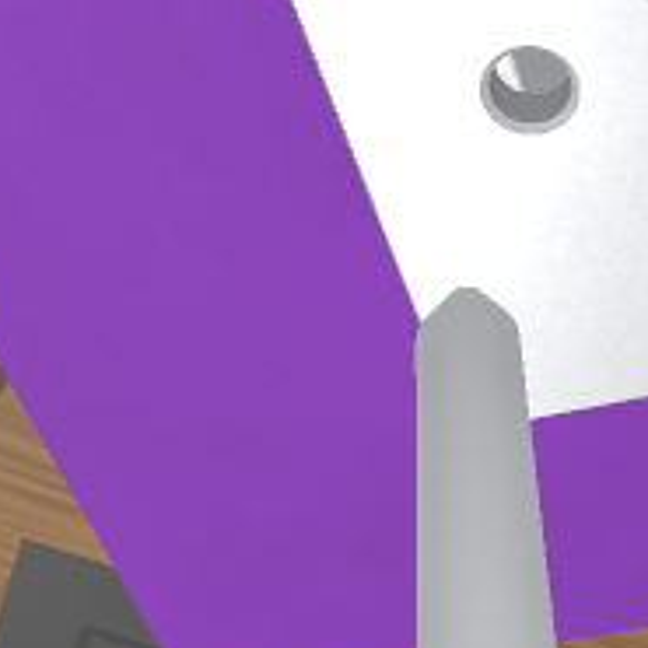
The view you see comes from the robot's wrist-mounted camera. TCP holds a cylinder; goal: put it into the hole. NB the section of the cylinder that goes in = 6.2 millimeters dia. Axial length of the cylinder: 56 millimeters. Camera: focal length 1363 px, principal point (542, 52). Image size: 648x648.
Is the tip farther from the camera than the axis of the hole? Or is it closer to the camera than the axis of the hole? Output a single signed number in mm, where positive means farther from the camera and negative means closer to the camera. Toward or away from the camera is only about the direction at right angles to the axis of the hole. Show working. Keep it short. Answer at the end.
Tip at (465, 304), hole at (529, 91)
Gap along the axis ≈ 24.2 mm
Pushed straight in, it lands at (495, 116)
Its miss has a component of 29.4 px farther from the camera
Scale that way ≈ 11.33 px/mm
Offset = 29.4 / 11.33 = 2.6 mm
Answer: 2.6

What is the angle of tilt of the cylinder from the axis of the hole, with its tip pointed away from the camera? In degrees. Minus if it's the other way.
2

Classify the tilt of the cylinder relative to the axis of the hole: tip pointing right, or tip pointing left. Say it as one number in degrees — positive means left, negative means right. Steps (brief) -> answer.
Tip at (465, 304)
20 mm back along its center line: (480, 547)
If it were straight, that would be at (427, 552)
The difference has a component of 52.3 px right
At about 20.47 px/mm, that's 52.3 / 20.47 = 2.6 mm
Its rear end leans asin(2.6 / 20) = 7° that way, so its tip points left
Answer: 7
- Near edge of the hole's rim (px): (535, 54)
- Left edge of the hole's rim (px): (488, 85)
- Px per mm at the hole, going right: 13.0
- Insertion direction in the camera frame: [0.04, -0.44, 0.90]
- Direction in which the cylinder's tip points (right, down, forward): [-0.09, -0.43, 0.90]
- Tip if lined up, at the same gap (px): (509, 275)
